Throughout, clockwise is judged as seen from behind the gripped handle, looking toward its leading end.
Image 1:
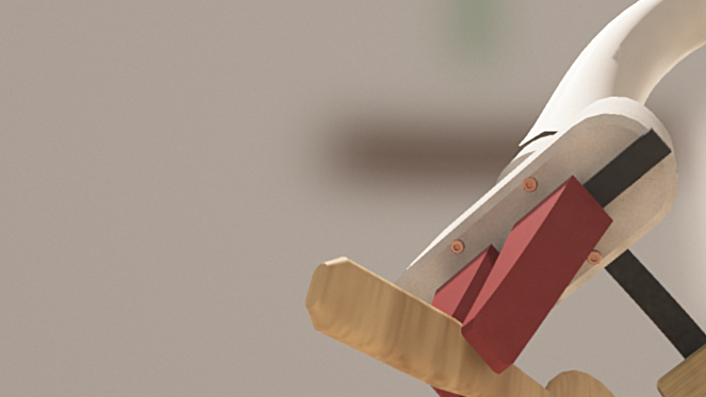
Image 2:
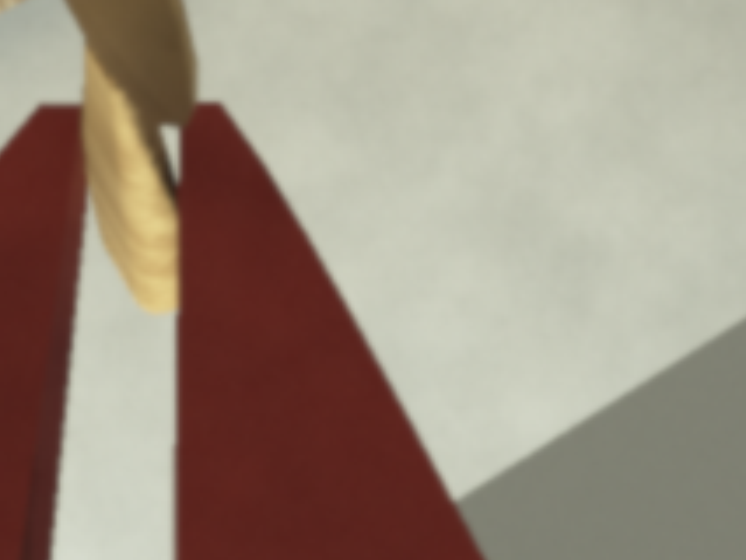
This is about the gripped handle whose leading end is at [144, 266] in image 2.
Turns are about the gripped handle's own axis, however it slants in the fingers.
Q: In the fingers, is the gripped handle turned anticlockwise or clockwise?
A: Anticlockwise

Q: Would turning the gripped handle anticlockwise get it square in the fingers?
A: No
